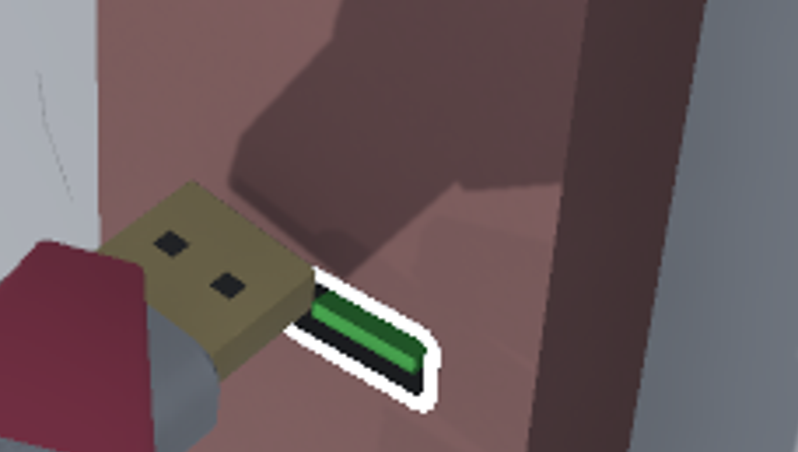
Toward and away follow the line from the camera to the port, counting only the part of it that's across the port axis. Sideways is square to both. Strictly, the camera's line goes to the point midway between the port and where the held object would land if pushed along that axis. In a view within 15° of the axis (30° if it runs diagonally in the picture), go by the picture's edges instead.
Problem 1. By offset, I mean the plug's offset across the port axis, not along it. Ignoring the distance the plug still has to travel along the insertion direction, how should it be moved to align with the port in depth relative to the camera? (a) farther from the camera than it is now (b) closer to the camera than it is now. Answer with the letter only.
b
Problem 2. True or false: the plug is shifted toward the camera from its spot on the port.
False
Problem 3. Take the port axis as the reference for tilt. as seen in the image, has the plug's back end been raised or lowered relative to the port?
it's been lowered.
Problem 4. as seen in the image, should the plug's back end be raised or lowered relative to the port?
it should be raised.
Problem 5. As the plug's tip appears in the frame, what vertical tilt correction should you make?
Tip tilted down
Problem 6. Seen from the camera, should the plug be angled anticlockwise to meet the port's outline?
Yes
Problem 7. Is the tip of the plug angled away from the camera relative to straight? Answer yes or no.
no
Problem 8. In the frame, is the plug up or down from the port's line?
It's up from the line in the frame.
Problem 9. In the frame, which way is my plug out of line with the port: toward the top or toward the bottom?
top
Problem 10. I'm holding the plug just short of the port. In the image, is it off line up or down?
up
